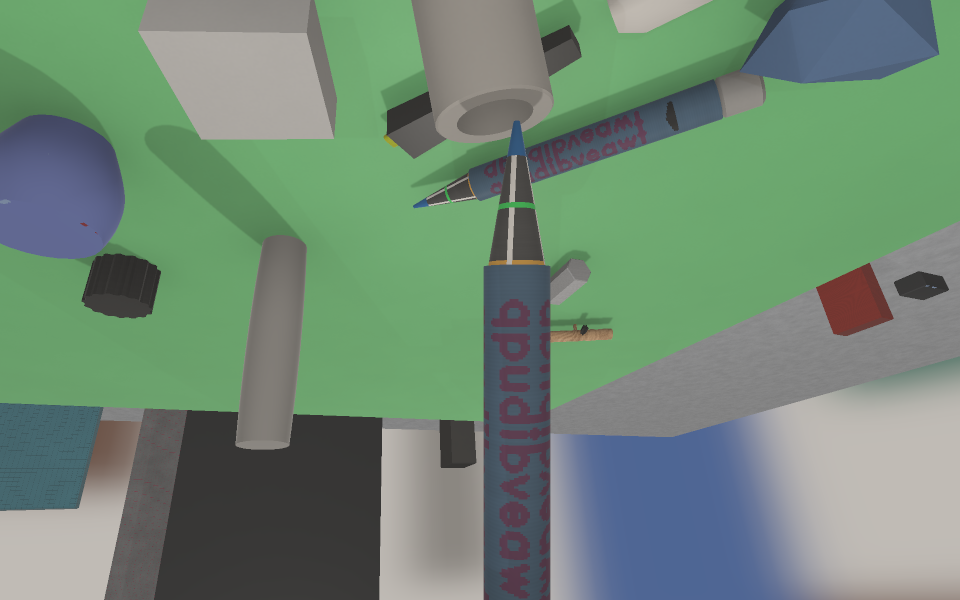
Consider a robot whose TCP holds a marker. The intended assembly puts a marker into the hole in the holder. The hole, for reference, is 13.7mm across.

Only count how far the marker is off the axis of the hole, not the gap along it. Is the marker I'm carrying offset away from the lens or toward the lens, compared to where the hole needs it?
It's offset away from the lens.

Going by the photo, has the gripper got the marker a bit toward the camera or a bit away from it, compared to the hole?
A bit away from the camera, 3.0 mm.

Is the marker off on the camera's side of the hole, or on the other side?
the other side

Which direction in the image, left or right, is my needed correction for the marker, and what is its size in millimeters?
Left, 3.7 mm

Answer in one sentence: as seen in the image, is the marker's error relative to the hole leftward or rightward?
Its error is rightward.

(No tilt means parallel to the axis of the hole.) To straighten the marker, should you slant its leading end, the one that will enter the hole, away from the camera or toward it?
away

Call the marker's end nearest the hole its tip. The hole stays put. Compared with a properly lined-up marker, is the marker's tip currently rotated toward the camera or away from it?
The tip is rotated 3° toward the camera.

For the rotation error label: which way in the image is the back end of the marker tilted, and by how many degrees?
Left, 11°

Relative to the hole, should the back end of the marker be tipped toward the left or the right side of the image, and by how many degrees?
Toward the right side, 11 degrees

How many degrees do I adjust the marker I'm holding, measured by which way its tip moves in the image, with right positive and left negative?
-11°
